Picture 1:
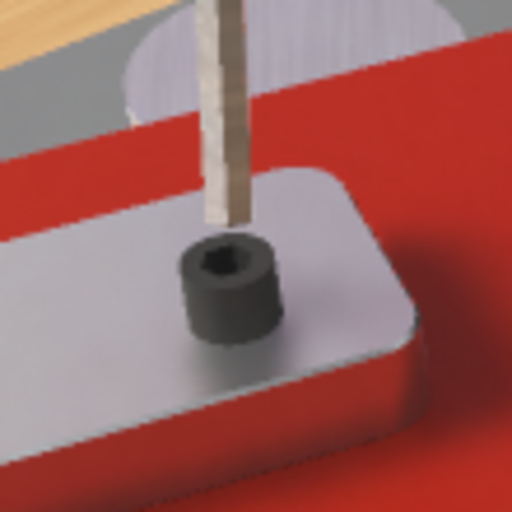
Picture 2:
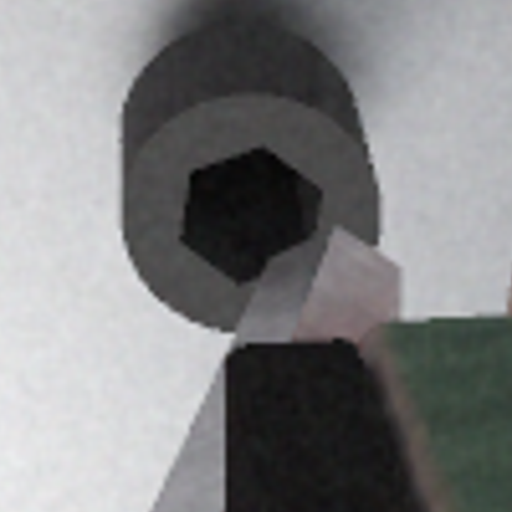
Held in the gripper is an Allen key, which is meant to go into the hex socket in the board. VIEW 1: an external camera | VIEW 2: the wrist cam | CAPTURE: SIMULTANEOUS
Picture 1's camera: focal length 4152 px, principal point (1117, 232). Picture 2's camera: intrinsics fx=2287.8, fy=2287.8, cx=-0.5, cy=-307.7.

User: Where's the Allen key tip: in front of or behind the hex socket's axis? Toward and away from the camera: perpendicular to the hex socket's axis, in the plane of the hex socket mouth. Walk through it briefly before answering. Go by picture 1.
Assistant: Picture 1: leading end at (230, 220), hex socket at (226, 260)
Picture 2: leading end at (337, 298), hex socket at (251, 216)
Let g be the gap along the axis, d the offset away from picture 1's camera, and s the offset to the right in picture 1
s ≈ 1.0 mm
In picture 1 it looks 4.2 mm out along the axis: 0.81 g + 0.58 d = 4.2
In picture 2 it looks 2.7 mm across the axis (right is positive): -0.89 d + 0.46 s = 2.7
Solving: g = 7.0 mm, d = -2.5 mm
Final answer: in front
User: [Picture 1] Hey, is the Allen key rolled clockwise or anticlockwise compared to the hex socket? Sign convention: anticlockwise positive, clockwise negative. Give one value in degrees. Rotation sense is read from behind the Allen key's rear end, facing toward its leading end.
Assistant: +10
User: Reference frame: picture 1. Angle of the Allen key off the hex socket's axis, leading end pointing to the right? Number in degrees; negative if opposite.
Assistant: -6
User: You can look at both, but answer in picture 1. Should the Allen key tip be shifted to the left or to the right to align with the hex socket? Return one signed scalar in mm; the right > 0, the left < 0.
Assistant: -1.0
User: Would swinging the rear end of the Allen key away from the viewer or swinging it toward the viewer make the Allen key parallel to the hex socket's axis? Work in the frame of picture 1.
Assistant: toward
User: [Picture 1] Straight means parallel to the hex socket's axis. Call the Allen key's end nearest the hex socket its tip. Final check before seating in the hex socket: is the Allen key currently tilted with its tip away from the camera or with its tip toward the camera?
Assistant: It is tilted with its tip 15° toward the camera.
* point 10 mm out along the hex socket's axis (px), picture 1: (214, 185)
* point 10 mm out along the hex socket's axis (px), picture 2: (268, 343)
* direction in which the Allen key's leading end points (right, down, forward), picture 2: [0.25, -0.04, 0.97]
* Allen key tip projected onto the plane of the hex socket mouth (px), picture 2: (319, 213)
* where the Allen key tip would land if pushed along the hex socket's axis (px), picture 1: (238, 272)
